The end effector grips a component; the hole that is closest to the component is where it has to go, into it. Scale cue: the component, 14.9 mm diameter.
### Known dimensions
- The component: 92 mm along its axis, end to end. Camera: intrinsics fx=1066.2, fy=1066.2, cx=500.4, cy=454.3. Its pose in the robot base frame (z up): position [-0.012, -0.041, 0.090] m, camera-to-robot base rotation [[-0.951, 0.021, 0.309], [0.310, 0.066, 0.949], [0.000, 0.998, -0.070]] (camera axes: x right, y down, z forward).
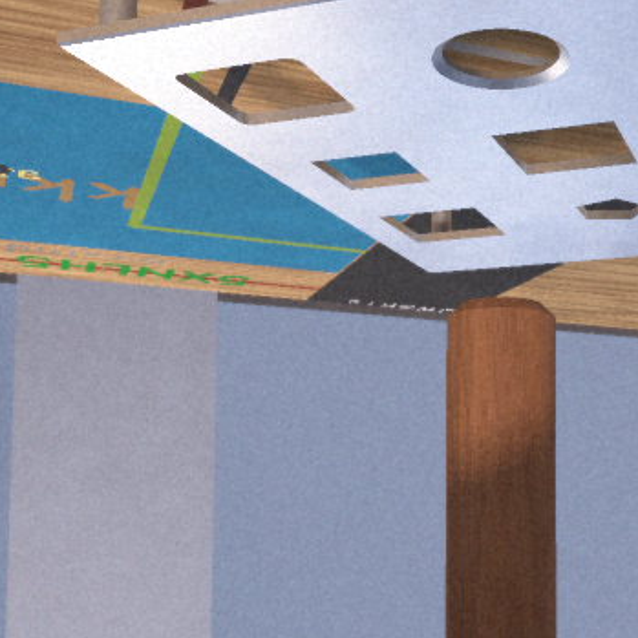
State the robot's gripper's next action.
It's lined up and straight, so slide it straight in.

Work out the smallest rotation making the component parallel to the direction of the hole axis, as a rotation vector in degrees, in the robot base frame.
[0, 0, 0]

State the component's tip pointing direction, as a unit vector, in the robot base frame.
[0.00, 0.00, -1.00]

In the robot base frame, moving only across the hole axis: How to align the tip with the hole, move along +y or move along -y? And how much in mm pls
+y, 0.5 mm

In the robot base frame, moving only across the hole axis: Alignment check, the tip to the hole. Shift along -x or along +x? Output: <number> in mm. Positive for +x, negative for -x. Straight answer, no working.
0.2

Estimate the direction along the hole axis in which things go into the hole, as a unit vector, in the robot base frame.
[0.00, 0.00, -1.00]
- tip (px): (501, 305)
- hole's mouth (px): (501, 61)
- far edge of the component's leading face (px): (501, 314)
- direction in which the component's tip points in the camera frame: [0.00, -1.00, 0.07]
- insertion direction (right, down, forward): [0.00, -1.00, 0.07]
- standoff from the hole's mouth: 34.8 mm
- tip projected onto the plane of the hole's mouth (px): (501, 59)
